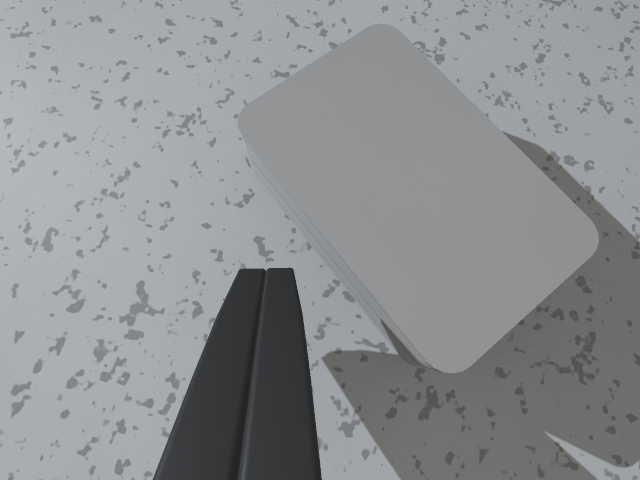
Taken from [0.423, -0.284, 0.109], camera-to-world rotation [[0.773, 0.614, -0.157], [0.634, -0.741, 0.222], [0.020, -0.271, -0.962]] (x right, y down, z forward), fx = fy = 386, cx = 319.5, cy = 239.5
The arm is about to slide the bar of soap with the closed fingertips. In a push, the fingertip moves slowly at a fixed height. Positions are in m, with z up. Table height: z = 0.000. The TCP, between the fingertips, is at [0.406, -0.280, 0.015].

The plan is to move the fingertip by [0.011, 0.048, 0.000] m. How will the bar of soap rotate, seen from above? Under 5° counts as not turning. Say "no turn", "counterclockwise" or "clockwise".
no turn

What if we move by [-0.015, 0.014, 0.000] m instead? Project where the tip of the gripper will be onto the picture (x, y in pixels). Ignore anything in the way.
[260, 213]

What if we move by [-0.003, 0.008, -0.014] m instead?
[284, 271]
